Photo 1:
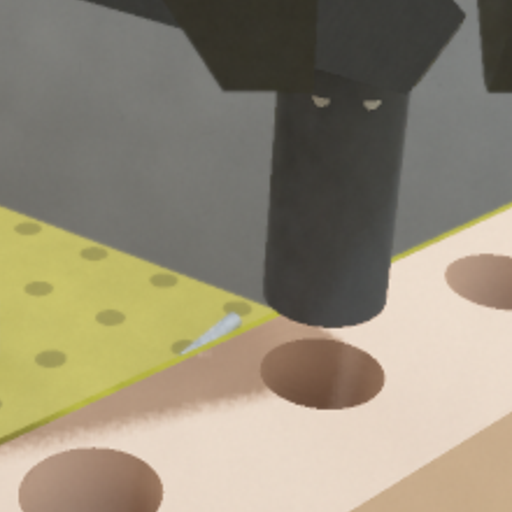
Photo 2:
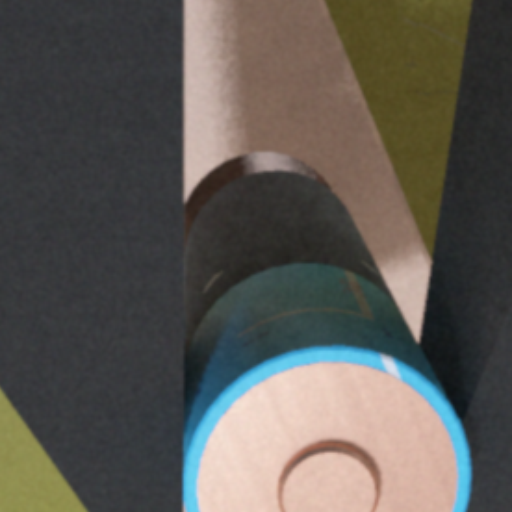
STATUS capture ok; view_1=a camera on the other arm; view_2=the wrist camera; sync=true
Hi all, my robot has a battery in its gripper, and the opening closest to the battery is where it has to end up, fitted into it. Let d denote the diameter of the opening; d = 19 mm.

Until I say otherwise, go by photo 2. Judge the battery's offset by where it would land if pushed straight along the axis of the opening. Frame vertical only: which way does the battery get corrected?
Toward the bottom

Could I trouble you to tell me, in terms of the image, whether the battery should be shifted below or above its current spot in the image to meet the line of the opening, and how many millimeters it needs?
Below, 0.6 mm
